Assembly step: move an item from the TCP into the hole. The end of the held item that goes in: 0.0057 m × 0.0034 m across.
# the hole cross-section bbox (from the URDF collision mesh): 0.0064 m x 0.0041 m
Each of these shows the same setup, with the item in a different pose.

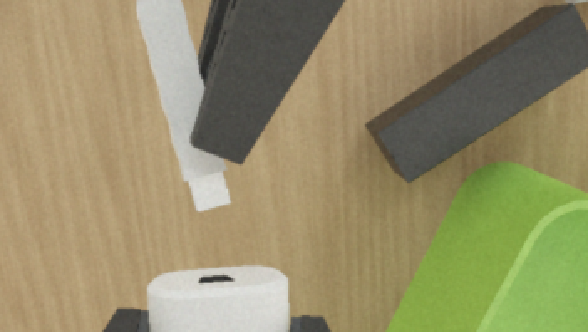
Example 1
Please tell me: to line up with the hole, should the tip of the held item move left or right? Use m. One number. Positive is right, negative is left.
0.0000
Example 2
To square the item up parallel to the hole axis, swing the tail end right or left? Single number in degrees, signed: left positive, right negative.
-13
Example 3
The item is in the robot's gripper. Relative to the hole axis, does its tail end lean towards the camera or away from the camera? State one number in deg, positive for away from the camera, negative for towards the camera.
7
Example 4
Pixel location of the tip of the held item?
(213, 206)
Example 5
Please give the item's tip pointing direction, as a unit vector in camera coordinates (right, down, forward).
[0.25, 0.95, 0.18]

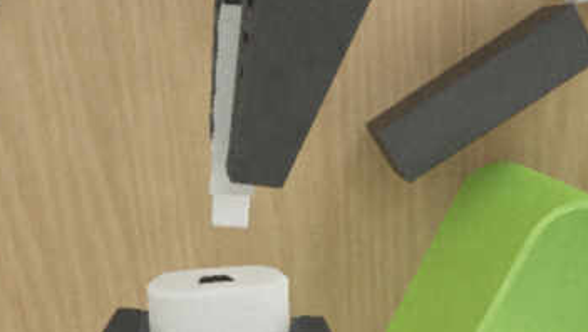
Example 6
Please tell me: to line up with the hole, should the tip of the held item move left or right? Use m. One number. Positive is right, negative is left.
-0.0026
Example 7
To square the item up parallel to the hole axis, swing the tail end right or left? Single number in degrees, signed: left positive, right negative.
5
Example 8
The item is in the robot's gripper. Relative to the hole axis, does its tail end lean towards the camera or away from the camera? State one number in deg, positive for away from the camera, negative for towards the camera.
1
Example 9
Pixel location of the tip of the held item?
(229, 223)
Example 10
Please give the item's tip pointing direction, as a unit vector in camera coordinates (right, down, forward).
[-0.07, 0.96, 0.27]

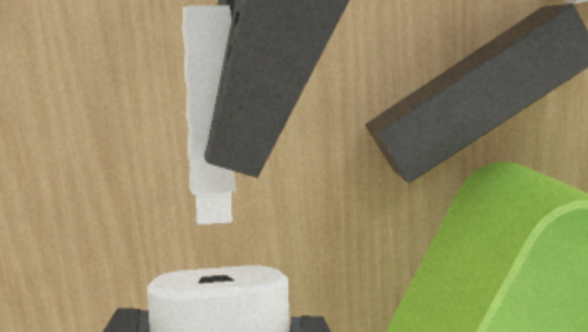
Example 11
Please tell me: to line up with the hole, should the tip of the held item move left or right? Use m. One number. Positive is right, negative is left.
0.0000
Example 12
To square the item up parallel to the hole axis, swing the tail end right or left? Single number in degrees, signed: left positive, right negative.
0
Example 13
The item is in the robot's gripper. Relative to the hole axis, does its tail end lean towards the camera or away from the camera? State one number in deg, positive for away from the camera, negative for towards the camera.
0
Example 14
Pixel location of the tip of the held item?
(213, 220)
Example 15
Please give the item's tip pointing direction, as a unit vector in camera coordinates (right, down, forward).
[0.01, 0.96, 0.28]

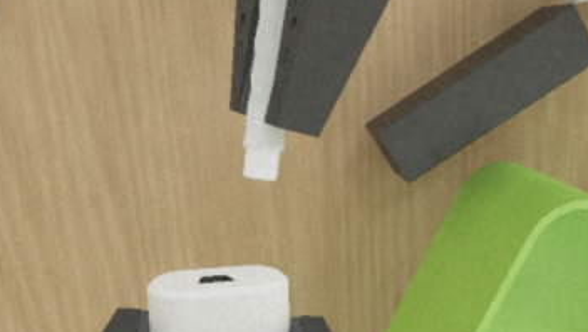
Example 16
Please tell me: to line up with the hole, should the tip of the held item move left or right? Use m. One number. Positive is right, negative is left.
-0.0080
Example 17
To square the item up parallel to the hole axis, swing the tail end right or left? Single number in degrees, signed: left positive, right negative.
8
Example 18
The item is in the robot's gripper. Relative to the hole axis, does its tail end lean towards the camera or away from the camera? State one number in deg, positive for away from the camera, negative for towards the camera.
15
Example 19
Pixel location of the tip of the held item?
(259, 178)
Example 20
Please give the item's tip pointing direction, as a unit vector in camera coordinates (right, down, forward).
[-0.12, 0.99, 0.03]
